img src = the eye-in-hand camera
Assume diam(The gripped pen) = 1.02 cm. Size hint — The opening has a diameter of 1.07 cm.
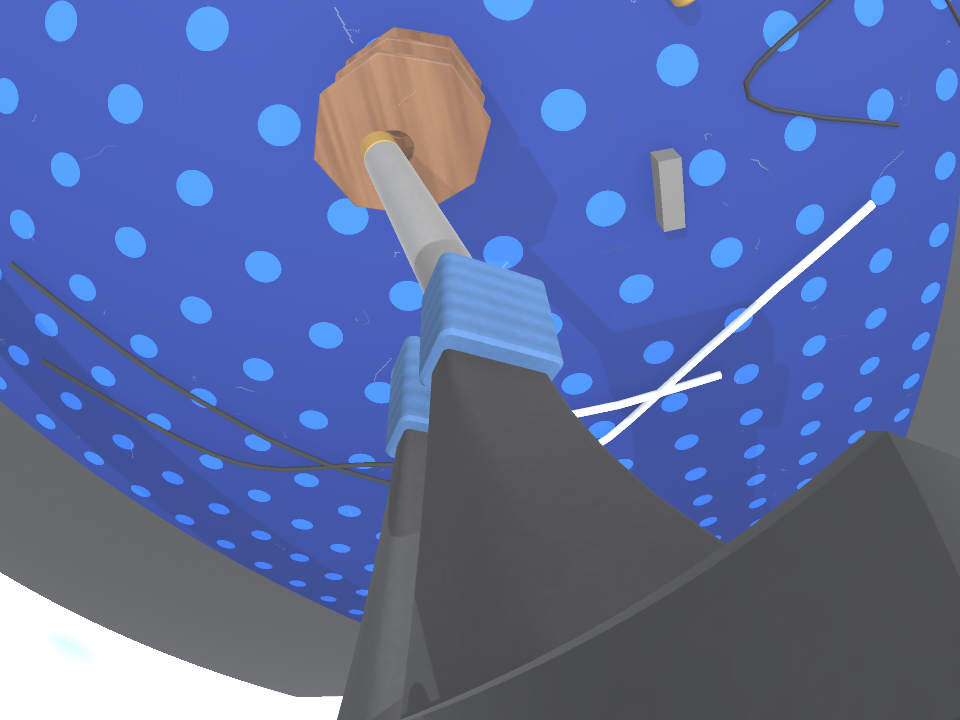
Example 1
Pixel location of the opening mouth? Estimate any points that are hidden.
(394, 149)
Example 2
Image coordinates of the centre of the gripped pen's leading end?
(377, 147)
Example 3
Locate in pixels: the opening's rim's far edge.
(389, 165)
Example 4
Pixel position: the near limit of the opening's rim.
(398, 132)
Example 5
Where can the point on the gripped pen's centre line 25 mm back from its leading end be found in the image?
(395, 181)
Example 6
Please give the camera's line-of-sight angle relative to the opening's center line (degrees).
22
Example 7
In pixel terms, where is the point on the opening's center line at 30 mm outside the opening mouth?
(383, 196)
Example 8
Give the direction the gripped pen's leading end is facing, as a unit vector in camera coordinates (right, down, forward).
[-0.34, -0.65, 0.68]
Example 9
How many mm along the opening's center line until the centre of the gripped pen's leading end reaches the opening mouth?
1.3 mm
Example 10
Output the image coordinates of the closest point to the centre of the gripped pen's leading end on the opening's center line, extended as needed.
(393, 150)
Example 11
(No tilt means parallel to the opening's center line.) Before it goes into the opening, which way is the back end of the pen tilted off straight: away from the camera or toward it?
The back end is tilted 6° toward the camera.
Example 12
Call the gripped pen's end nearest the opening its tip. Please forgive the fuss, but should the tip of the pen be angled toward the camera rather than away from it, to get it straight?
Yes
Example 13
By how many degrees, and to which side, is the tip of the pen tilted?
16° to the left
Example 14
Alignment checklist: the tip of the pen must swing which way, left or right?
right
